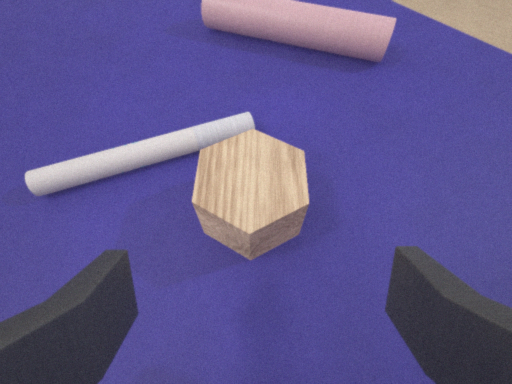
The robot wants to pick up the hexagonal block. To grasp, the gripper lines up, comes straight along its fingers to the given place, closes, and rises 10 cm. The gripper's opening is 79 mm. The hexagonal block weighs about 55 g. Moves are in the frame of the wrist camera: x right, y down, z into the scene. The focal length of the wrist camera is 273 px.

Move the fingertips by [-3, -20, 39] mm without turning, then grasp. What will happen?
It slips out as the fingers close.

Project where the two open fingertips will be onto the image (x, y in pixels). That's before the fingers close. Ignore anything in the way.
[166, 209] and [342, 207]

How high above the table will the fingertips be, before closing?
37 mm

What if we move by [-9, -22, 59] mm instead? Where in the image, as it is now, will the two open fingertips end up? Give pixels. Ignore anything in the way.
[167, 204] and [317, 202]

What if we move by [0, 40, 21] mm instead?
[157, 371] and [363, 368]

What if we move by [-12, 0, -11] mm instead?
[70, 297] and [365, 293]

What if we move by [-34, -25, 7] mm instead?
[41, 199] and [277, 197]

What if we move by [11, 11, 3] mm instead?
[171, 313] and [417, 310]

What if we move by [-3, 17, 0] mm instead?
[125, 339] and [381, 335]
